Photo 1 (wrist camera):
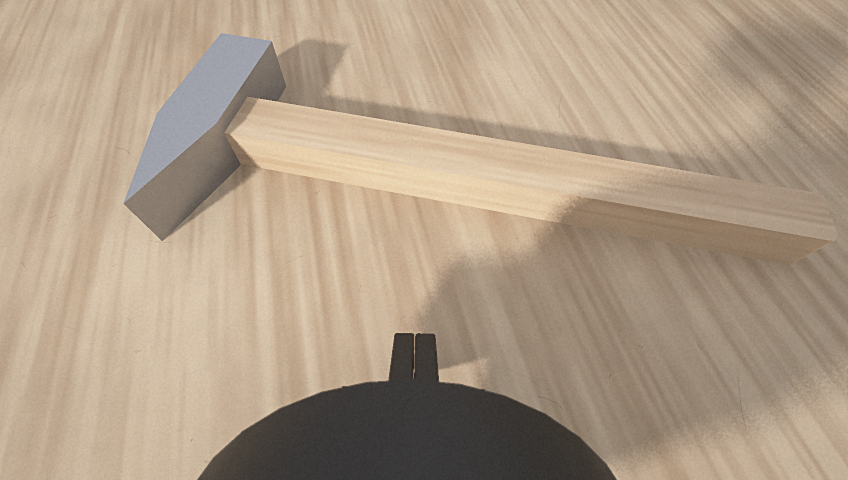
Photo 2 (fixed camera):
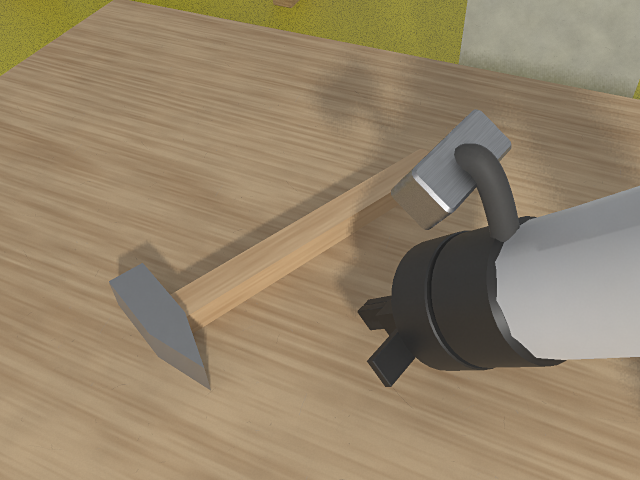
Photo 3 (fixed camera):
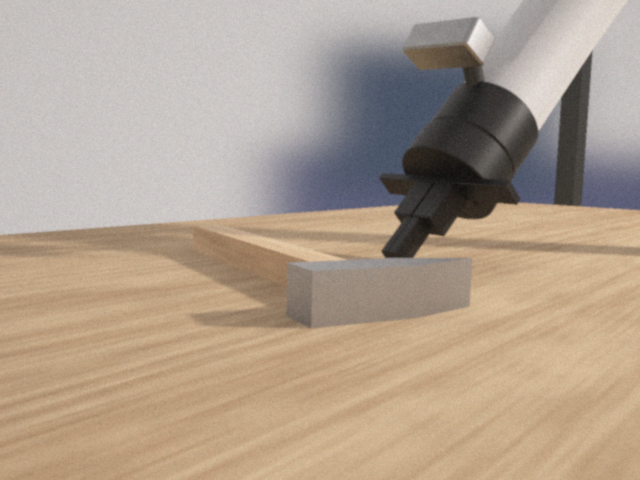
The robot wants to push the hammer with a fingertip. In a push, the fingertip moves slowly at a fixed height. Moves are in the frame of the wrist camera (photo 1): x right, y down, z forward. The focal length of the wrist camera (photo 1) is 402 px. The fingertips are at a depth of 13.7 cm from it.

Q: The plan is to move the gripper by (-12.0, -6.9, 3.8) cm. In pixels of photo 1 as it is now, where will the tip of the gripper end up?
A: (140, 169)

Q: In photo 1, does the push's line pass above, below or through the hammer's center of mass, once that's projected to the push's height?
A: Below it

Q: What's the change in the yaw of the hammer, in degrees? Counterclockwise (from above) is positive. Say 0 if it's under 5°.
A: -29
